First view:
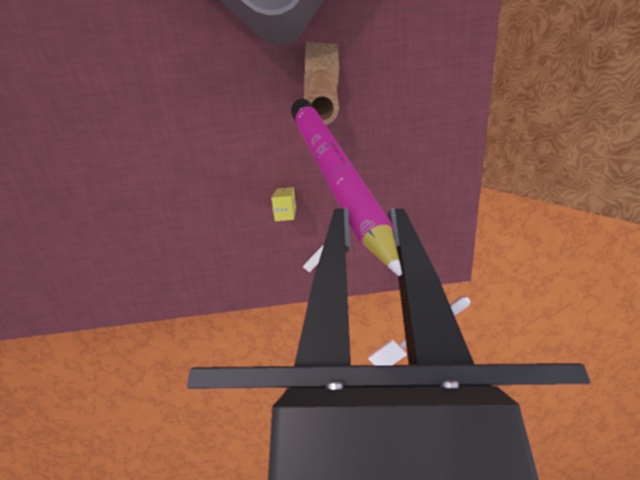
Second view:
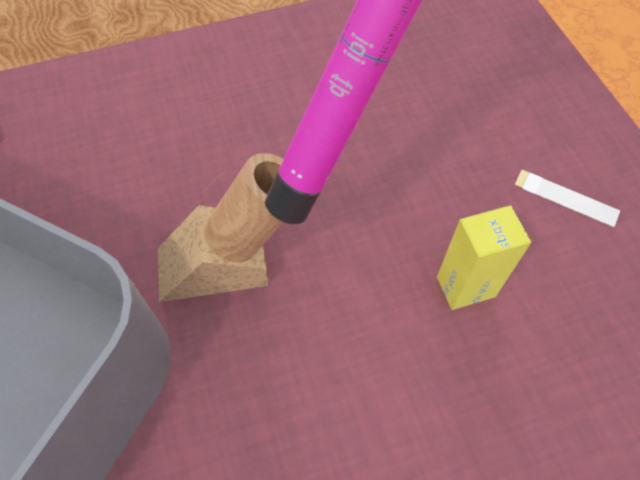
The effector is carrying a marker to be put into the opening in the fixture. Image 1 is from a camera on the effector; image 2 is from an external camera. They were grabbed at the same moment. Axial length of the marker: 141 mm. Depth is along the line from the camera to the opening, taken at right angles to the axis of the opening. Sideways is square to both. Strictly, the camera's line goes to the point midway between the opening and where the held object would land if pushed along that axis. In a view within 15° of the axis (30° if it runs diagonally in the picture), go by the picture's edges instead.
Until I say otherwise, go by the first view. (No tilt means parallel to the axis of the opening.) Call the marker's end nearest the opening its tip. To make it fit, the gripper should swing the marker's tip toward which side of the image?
Right
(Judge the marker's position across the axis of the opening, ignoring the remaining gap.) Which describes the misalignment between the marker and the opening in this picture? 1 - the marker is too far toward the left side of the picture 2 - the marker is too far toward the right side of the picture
1
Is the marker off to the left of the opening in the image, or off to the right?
It's off to the left.
